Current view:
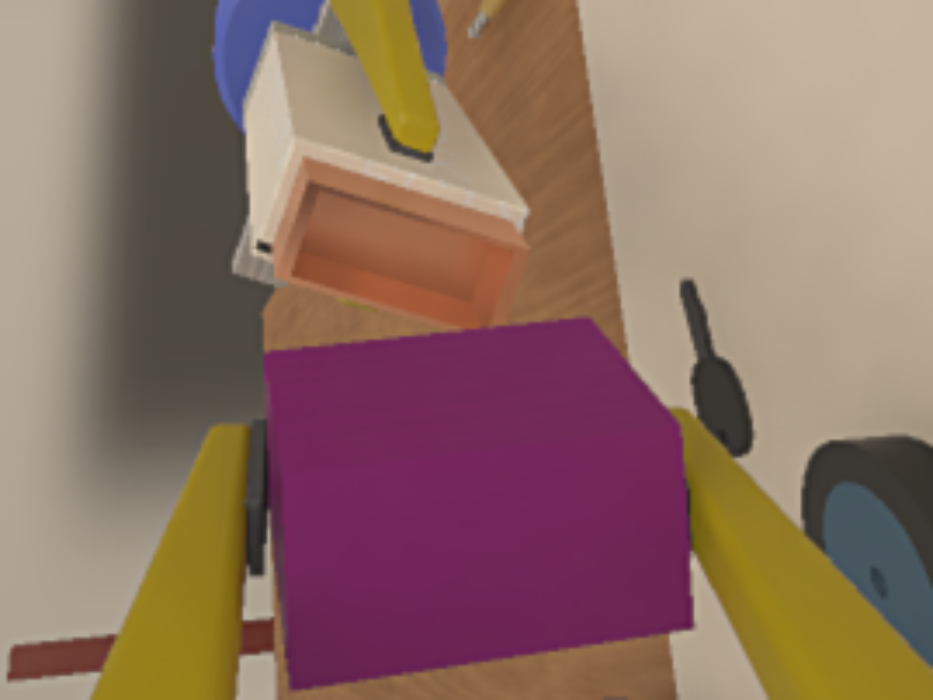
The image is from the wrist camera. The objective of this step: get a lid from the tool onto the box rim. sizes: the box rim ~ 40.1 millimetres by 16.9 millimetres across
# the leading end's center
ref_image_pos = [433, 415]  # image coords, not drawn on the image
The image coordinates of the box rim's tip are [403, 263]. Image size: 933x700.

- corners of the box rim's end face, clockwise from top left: [308, 180], [529, 249], [497, 345], [274, 277]
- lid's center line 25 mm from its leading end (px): [491, 552]
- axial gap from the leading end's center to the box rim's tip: 35.0 mm
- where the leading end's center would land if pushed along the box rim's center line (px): [389, 275]
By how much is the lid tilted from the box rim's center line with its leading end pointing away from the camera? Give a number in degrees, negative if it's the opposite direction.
4
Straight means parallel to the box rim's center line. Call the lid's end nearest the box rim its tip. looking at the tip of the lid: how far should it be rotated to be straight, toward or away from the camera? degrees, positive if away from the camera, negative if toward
-4°
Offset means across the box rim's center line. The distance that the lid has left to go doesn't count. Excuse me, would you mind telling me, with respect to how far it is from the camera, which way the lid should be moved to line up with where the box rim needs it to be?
Nearer the camera
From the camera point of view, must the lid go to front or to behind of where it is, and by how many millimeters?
To front, 1.1 mm
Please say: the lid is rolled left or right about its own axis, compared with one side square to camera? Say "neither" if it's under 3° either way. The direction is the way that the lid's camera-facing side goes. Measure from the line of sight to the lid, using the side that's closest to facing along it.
right
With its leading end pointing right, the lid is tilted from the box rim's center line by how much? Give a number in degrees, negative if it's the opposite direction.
-4
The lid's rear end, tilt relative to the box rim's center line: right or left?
right
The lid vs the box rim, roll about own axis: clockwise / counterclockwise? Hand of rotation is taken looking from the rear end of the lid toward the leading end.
counterclockwise
